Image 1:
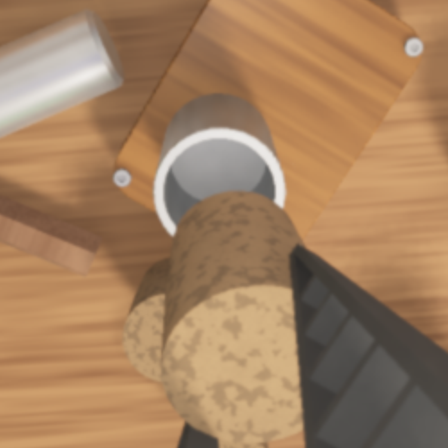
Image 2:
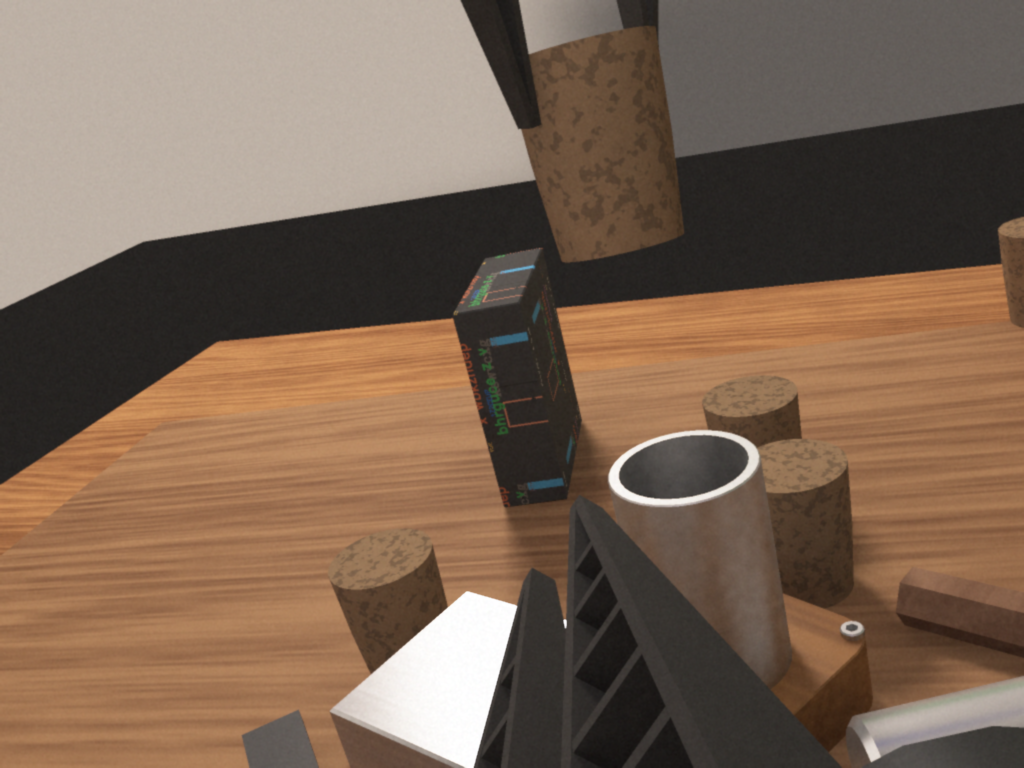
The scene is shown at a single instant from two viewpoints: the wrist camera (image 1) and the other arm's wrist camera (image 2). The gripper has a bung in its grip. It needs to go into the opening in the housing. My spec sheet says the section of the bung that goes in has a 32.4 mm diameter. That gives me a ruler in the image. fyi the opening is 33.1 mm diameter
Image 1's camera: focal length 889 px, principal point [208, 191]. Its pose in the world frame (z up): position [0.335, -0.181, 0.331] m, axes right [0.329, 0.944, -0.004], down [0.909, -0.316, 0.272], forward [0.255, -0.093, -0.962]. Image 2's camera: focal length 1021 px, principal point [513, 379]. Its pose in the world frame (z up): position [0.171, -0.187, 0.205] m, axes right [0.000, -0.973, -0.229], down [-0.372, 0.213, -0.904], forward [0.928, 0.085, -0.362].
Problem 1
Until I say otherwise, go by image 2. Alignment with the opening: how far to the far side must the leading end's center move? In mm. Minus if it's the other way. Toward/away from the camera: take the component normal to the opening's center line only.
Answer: 3.2

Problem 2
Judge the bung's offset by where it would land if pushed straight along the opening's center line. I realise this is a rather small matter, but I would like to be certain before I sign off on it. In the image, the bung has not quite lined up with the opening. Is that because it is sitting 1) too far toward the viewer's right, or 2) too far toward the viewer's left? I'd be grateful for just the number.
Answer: 2

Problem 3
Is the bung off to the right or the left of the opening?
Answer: It's off to the left.

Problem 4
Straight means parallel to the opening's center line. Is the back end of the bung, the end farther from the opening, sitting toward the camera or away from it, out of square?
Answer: Away from it

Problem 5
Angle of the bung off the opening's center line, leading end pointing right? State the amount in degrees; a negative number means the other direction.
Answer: 1

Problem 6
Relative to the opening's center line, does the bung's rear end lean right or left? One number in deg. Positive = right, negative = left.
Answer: -1
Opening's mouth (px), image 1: [219, 193]
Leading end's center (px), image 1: [234, 248]
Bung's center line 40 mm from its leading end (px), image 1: [253, 351]
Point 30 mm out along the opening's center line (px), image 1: [220, 224]
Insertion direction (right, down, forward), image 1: [0.00, -0.27, 0.96]
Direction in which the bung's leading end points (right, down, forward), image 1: [-0.06, -0.42, 0.91]
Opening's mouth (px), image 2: [682, 465]
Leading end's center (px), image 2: [622, 246]
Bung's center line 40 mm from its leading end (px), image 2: [584, 70]
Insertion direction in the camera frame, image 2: [0.23, 0.90, 0.36]
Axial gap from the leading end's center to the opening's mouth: 60.1 mm
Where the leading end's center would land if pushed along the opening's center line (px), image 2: [668, 474]
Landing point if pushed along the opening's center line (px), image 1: [229, 179]

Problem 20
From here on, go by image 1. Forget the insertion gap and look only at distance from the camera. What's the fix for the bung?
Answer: Move it away from the camera.

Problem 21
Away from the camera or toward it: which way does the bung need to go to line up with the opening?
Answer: away

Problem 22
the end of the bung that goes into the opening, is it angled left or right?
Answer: left

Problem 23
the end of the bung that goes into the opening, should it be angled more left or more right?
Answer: right
